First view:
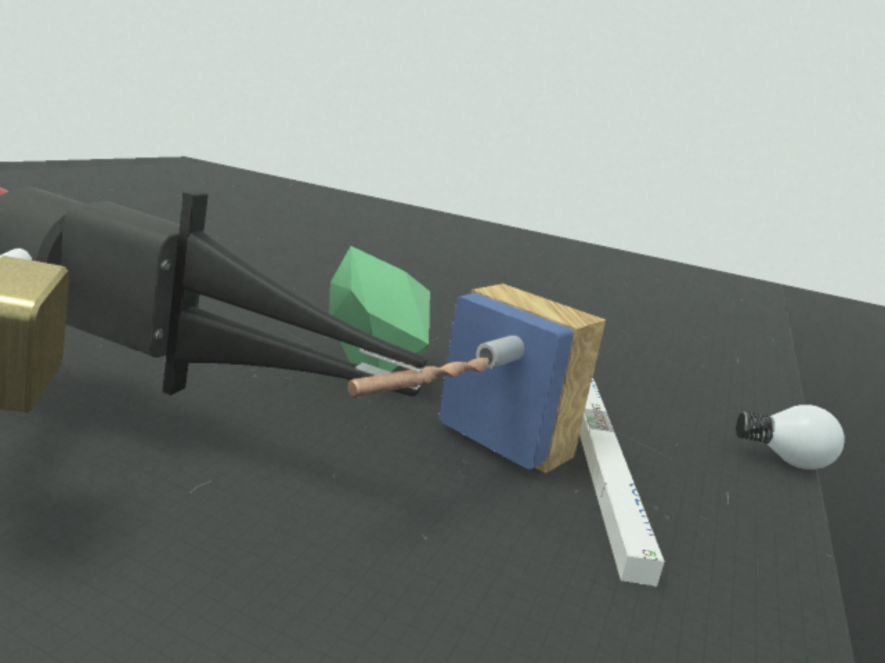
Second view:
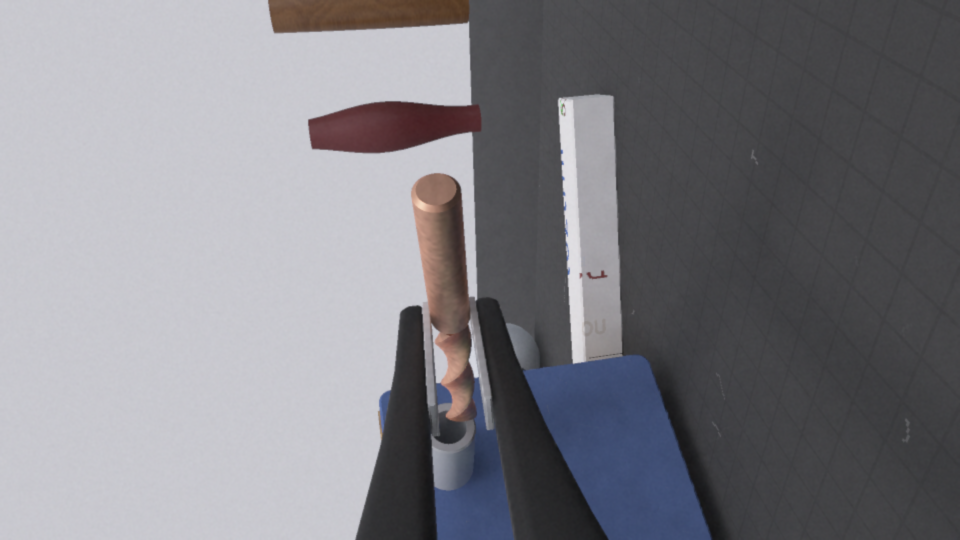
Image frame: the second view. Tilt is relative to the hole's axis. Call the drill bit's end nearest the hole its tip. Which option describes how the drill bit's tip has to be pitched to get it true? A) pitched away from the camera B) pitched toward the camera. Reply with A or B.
B

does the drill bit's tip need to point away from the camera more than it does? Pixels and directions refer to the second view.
no

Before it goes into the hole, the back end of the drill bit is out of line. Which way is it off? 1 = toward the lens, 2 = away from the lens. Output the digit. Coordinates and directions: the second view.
1

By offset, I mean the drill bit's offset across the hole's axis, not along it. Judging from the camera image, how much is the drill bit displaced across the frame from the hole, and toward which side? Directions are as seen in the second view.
2.9 mm toward the right

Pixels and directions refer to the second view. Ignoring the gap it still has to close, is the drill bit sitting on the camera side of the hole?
No

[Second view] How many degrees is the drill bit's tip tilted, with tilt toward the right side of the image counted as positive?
3.3°

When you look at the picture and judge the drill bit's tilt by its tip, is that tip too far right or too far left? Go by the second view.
The tip is too far right.

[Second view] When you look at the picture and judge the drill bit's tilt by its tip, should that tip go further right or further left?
The tip should go further left.
